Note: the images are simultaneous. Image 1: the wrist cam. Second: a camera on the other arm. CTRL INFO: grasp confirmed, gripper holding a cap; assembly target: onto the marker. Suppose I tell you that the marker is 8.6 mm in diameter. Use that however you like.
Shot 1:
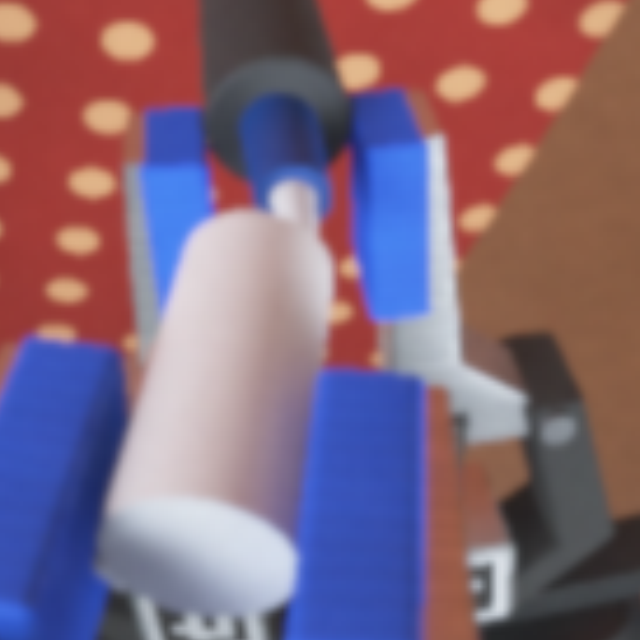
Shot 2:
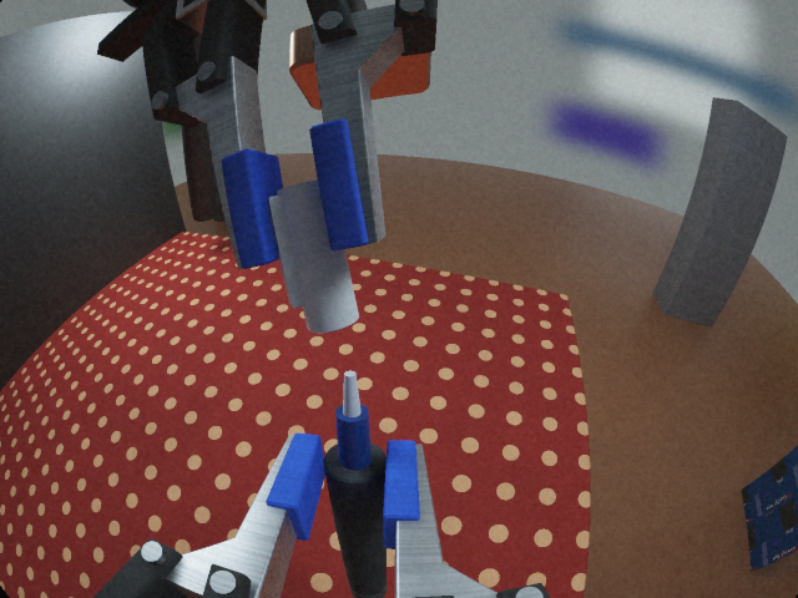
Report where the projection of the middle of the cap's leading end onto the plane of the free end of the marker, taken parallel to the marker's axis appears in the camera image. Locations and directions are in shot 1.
[250, 208]
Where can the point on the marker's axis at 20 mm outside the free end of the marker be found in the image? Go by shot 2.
[347, 283]
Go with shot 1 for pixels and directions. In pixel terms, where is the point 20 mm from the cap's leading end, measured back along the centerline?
[222, 442]
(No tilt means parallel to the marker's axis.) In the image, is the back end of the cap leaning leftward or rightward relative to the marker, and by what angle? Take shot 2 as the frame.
Leftward, 11.5°
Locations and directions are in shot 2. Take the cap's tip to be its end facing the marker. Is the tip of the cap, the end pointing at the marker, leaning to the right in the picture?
Yes
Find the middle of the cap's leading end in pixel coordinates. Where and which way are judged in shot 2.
[333, 322]
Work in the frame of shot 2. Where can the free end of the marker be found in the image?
[350, 373]
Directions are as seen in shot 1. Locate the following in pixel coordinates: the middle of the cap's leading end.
[258, 269]
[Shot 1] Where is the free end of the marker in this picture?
[304, 258]
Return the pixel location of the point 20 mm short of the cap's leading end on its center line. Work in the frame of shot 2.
[313, 235]
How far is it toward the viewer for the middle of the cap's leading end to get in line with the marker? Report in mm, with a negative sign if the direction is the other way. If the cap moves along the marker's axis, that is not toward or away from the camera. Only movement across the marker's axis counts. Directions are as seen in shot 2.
+6.7
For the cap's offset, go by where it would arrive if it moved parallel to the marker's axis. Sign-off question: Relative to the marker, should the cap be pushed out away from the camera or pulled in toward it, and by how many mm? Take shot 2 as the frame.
In toward the camera, 6.7 mm
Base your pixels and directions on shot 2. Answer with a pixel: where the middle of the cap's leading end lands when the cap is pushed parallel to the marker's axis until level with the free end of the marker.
[335, 360]
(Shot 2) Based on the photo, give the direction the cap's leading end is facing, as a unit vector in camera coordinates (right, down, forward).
[0.16, 0.95, 0.27]
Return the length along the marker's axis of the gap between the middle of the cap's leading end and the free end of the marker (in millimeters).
9.5
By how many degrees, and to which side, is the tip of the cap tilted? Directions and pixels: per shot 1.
11.5° to the right
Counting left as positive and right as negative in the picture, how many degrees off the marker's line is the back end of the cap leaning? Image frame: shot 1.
11.5°
